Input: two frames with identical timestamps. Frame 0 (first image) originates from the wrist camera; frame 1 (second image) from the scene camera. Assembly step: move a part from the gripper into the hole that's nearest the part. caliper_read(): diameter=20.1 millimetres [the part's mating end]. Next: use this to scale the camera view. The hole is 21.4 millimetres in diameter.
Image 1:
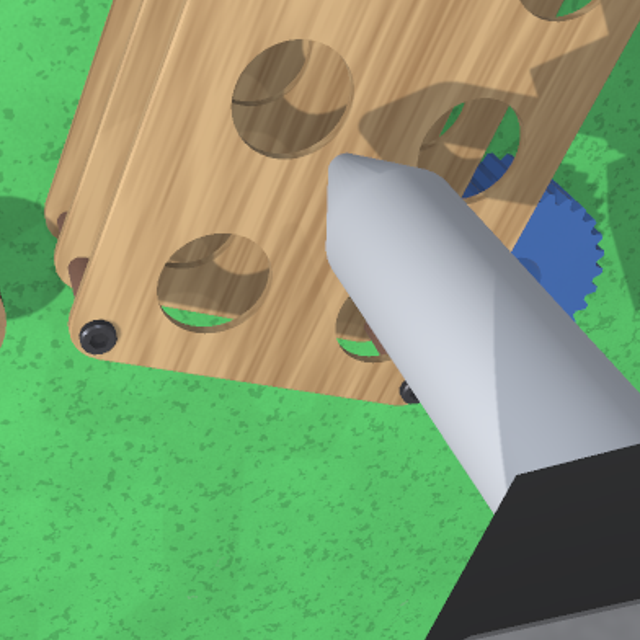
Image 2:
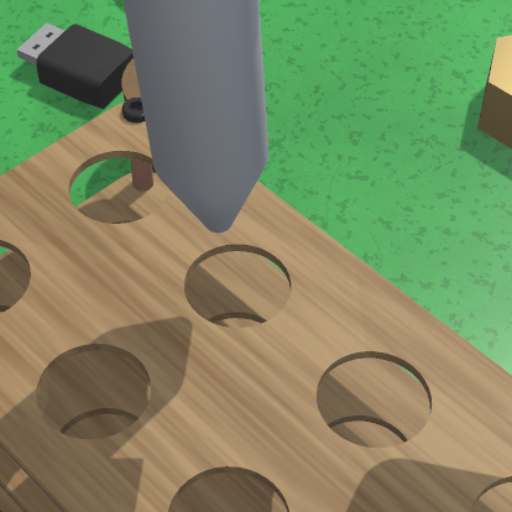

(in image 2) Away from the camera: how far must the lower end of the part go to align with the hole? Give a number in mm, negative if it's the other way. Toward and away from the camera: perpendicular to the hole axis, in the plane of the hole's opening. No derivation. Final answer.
0.6
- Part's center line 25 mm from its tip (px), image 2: [206, 125]
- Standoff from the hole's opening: 19.3 mm
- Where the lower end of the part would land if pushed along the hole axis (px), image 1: [305, 116]
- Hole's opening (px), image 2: [237, 284]
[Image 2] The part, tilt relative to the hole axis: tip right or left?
Right
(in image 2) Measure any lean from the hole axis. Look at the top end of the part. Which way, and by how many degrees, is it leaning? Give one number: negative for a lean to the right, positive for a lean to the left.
+4°
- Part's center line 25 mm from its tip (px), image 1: [413, 257]
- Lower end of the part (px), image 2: [218, 222]
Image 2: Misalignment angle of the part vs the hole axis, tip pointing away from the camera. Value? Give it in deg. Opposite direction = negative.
1
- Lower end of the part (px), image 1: [343, 167]
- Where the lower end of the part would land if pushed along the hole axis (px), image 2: [219, 287]
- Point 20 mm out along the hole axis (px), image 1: [332, 153]
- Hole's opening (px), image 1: [293, 101]
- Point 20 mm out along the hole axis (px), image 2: [238, 217]
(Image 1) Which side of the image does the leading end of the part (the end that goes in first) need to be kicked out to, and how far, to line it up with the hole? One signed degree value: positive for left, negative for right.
-3°
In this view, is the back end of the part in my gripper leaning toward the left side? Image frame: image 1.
No
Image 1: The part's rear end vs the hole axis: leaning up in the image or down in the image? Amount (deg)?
3° down
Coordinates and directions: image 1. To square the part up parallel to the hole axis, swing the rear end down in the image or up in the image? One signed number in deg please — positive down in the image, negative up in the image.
-3
